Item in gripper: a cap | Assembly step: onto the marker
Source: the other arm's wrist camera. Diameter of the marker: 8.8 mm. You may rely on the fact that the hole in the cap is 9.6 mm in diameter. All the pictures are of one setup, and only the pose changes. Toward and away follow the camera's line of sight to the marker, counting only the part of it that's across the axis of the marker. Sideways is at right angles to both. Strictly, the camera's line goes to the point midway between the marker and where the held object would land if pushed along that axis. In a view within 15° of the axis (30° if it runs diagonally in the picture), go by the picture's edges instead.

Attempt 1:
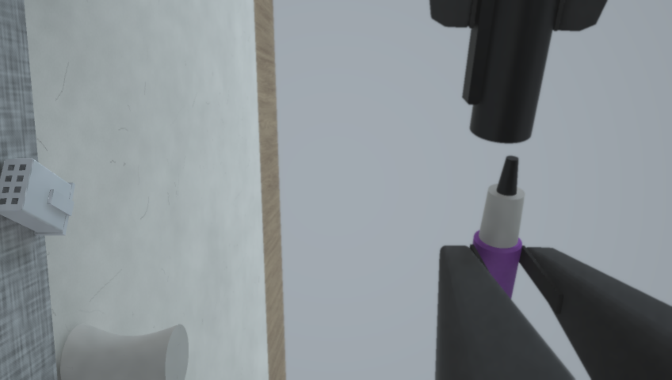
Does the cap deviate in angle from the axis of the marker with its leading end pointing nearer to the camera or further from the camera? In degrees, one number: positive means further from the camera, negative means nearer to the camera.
1.3
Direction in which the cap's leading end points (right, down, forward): [-0.02, 0.88, 0.47]

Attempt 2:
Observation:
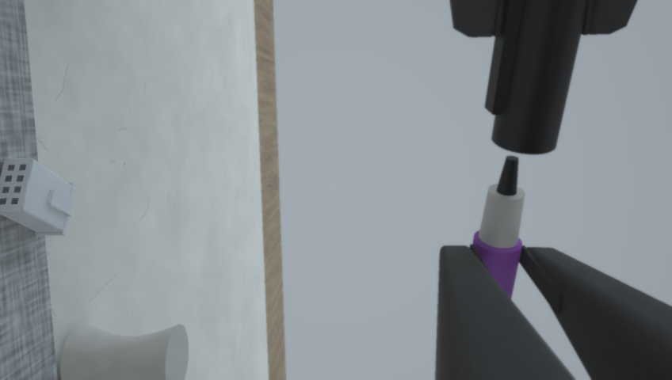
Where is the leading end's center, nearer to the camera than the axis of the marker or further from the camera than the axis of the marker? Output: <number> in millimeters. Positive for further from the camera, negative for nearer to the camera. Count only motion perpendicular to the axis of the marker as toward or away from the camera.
-4
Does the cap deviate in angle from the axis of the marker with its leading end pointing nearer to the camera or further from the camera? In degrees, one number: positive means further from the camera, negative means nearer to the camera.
0.2
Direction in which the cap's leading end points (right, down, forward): [-0.02, 0.89, 0.45]

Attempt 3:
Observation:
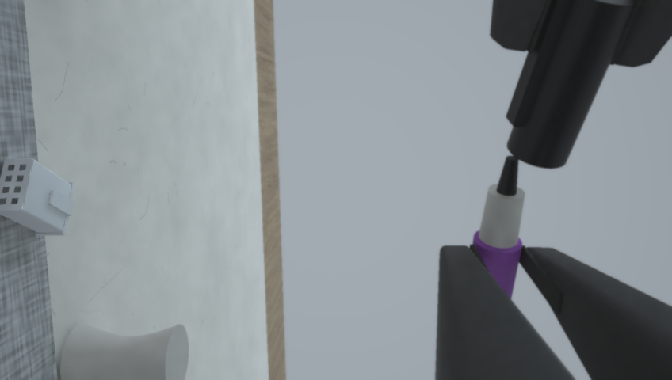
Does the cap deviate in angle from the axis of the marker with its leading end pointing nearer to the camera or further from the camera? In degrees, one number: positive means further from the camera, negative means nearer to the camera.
4.3
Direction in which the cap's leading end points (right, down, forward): [-0.13, 0.82, 0.55]
